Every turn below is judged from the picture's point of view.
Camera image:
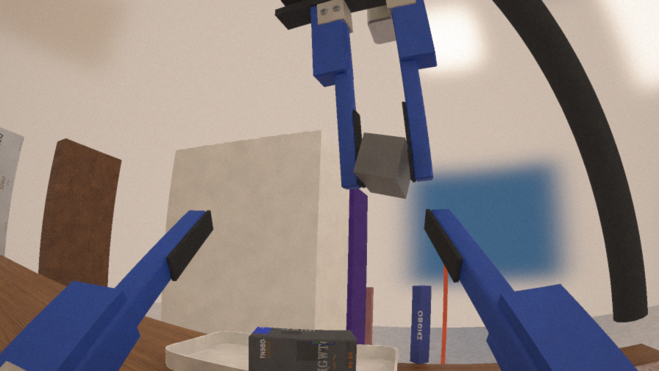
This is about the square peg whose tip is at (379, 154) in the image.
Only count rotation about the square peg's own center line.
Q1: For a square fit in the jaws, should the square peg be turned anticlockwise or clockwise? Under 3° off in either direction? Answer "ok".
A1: anticlockwise
